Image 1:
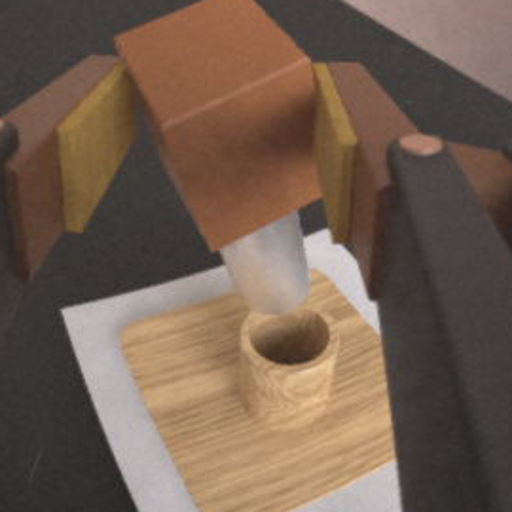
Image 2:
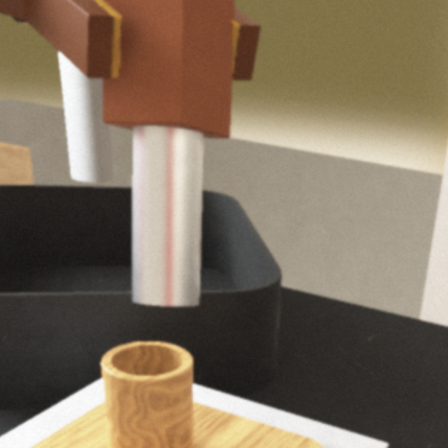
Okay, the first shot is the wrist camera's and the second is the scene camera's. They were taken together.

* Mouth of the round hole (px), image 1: [289, 334]
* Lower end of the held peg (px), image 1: [273, 283]
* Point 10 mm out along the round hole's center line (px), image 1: [291, 314]
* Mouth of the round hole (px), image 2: [147, 359]
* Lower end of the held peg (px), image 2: [166, 302]
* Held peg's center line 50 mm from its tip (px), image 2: [168, 125]
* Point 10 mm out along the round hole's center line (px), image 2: [146, 330]
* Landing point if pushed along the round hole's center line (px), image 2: [167, 361]
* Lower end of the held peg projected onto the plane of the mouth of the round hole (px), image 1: [271, 324]
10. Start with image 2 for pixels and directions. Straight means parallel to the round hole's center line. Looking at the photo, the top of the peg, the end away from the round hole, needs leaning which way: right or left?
left
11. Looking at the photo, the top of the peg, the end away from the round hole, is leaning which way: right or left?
right
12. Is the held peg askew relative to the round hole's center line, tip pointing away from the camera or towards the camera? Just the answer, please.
Towards
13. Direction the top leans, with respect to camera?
Away from the camera.
